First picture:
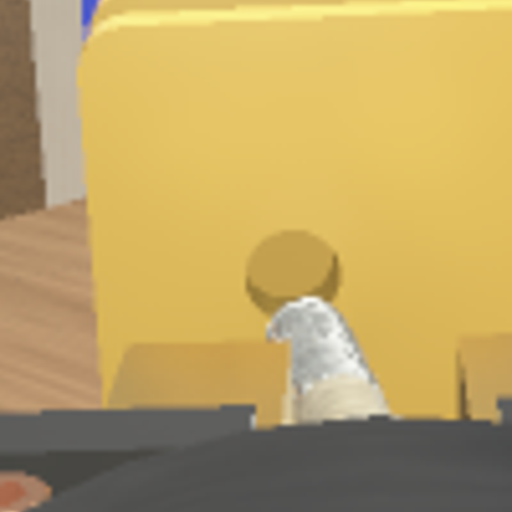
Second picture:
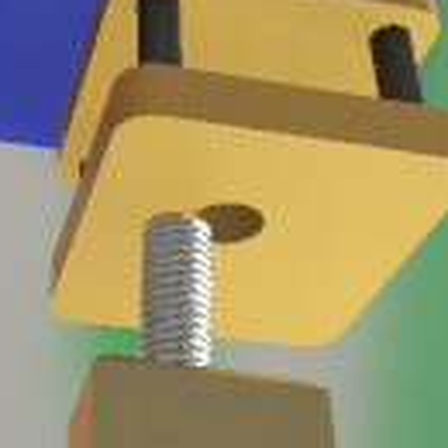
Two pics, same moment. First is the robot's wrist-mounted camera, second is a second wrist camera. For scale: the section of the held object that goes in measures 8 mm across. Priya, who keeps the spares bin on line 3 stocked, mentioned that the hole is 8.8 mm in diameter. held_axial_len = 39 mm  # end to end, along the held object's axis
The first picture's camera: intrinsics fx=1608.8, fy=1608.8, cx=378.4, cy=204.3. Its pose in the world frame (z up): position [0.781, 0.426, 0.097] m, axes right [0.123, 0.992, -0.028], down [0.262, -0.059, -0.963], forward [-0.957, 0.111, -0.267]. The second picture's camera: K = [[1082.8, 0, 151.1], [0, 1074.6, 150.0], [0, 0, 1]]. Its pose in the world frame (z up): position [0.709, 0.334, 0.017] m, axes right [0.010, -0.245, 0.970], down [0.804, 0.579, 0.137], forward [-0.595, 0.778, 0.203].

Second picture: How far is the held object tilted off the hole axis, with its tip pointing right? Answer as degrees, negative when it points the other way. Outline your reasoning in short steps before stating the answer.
Tip at (176, 228)
10 mm back along its center line: (175, 307)
If it were straight, that would be at (178, 305)
The difference has a component of 3.9 px left
At about 9.18 px/mm, that's 3.9 / 9.18 = 0.4 mm
Its back end leans asin(0.4 / 10) = 2° that way, so its tip points right
Answer: 2
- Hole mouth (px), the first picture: (292, 276)
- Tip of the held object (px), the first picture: (306, 337)
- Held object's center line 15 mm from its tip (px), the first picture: (333, 402)
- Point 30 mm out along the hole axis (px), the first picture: (322, 401)
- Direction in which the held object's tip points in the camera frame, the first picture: [-0.19, -0.28, 0.94]
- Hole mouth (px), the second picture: (226, 224)
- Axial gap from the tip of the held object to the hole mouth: 0.8 mm
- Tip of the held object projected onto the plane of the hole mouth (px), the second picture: (176, 222)
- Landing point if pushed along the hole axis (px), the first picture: (305, 334)

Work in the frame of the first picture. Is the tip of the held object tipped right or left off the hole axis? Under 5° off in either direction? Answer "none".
none

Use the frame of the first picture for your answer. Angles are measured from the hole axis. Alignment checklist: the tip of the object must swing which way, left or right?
right

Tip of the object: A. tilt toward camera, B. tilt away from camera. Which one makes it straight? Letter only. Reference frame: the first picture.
B

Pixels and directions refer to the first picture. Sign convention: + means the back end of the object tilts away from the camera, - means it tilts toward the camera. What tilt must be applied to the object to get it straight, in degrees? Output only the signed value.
-2
